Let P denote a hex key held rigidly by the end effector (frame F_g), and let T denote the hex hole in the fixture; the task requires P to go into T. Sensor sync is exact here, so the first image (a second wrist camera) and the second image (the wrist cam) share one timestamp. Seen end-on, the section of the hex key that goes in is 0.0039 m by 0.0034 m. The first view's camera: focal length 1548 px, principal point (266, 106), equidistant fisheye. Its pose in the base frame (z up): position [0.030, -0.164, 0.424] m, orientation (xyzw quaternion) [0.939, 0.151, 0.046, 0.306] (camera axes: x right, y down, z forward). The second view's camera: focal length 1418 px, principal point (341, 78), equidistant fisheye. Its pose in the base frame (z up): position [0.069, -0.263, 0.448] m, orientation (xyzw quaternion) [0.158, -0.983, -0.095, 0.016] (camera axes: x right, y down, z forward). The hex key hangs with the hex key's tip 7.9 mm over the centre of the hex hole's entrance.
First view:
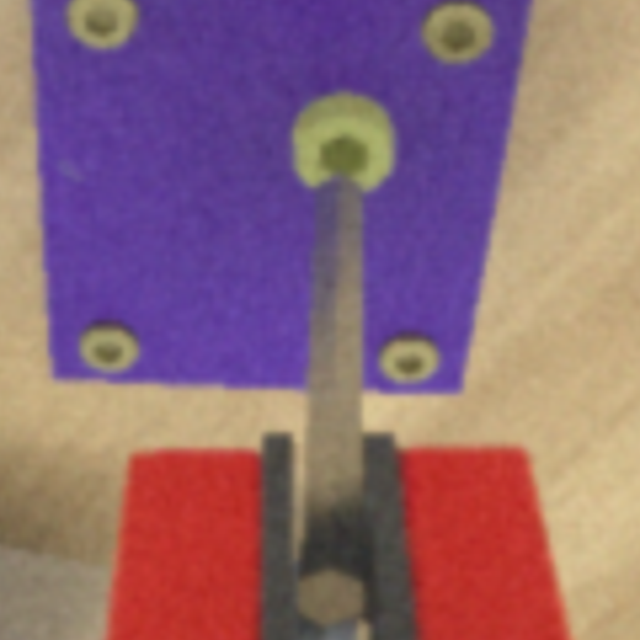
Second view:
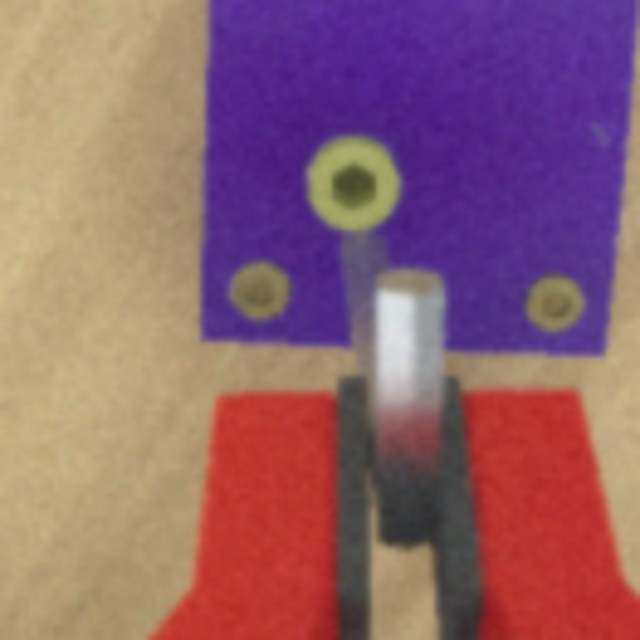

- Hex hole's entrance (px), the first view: (344, 157)
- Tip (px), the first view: (339, 193)
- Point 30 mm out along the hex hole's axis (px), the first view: (359, 451)
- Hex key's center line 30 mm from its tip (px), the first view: (332, 497)
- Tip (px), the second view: (363, 247)
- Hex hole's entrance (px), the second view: (353, 187)
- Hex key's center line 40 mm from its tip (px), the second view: (407, 513)
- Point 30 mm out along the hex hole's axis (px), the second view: (358, 308)
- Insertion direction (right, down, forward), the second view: [0.00, -0.19, 0.98]
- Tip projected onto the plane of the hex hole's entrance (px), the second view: (361, 219)
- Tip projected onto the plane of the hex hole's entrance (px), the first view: (336, 127)
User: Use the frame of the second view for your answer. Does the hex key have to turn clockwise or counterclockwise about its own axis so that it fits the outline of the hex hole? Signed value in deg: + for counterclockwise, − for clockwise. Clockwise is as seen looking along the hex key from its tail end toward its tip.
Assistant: -3
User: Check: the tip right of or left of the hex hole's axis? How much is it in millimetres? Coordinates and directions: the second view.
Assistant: Right, 0.6 mm
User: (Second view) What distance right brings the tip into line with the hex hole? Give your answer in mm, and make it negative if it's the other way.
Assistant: -0.6
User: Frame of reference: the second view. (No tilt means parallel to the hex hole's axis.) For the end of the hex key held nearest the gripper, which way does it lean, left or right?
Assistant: right
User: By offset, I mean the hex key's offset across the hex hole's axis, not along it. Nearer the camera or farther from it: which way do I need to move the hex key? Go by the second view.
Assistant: Nearer the camera.
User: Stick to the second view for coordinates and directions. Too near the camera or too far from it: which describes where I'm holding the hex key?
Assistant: Too far from it.
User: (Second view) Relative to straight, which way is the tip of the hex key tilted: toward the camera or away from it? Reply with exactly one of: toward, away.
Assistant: toward
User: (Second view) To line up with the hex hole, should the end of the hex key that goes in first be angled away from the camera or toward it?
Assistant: away
